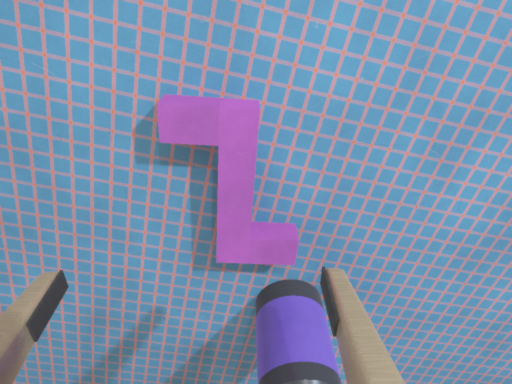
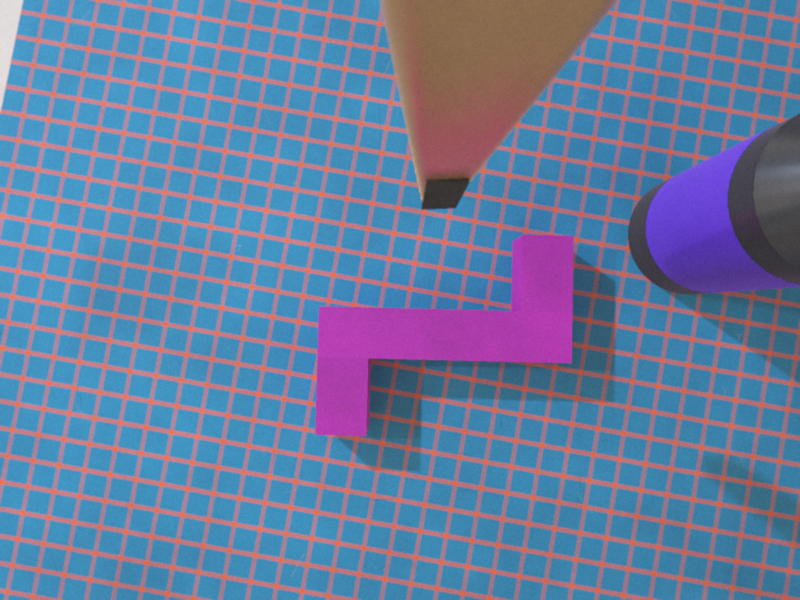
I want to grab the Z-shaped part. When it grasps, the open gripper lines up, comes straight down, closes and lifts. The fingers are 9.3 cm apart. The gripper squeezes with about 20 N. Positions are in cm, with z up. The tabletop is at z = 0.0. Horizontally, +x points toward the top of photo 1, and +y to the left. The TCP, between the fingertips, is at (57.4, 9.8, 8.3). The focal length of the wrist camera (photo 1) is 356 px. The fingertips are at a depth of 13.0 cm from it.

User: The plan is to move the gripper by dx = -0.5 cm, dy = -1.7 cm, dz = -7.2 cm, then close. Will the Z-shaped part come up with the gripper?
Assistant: Yes
